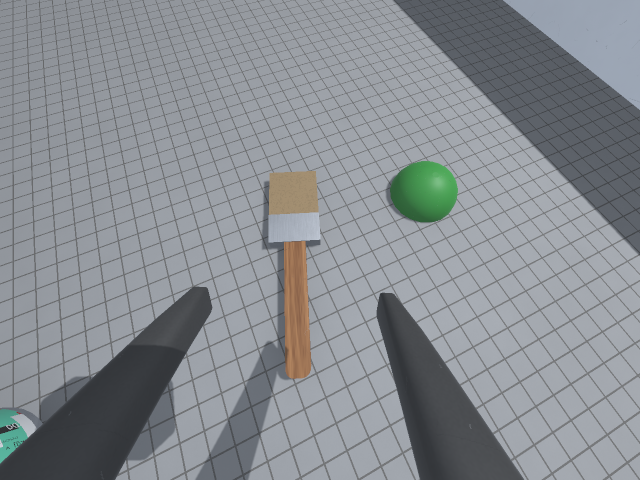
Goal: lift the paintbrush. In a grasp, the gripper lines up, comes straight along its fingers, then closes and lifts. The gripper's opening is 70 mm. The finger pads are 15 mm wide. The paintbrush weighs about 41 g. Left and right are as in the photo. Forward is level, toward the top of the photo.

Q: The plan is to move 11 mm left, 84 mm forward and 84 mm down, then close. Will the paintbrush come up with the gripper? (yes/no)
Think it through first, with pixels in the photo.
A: Open fingertips: (253, 213) and (334, 216)
Their height above the table: 16 mm
Way in: clear.
The fingers overlap it by 4 mm from their tips.
Width at the pads: 44 mm
Once gripped, the pads press on it about 5° from head-on.
Weight: about 41 g
Center of mass: (295, 243)
The pads can hold that.
Answer: yes

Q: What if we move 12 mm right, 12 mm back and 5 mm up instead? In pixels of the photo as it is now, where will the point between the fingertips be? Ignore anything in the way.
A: (322, 331)

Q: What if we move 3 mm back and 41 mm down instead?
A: (300, 316)

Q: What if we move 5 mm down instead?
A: (295, 302)

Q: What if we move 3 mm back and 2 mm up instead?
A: (293, 308)

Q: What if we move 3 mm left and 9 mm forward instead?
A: (288, 278)

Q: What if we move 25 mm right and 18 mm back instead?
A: (357, 347)

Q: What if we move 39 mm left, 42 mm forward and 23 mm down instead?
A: (231, 230)
